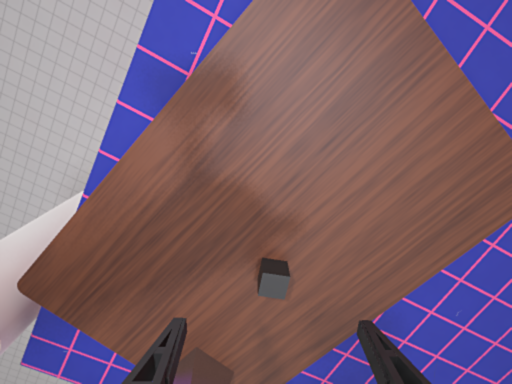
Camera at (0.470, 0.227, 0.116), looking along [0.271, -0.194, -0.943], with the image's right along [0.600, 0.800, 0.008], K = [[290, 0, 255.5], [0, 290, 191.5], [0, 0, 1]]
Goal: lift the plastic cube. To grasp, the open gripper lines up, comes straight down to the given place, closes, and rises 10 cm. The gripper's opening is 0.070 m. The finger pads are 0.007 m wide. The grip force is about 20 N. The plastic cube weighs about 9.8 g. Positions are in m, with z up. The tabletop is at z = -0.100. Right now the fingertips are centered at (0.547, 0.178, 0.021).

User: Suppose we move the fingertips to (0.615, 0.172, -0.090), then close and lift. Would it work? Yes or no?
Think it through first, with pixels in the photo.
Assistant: Open fingertips: (264, 276) and (347, 278)
Their height above the table: 0.010 m
Way in: a finger hits the plastic cube at (264, 282).
Answer: No

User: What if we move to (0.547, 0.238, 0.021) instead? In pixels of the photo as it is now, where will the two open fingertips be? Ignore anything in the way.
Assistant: (310, 246) and (497, 249)

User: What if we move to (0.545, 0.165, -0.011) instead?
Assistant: (179, 286) and (313, 288)

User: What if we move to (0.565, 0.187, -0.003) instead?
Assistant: (233, 300) and (373, 302)

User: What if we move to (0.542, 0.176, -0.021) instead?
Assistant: (194, 261) and (323, 263)
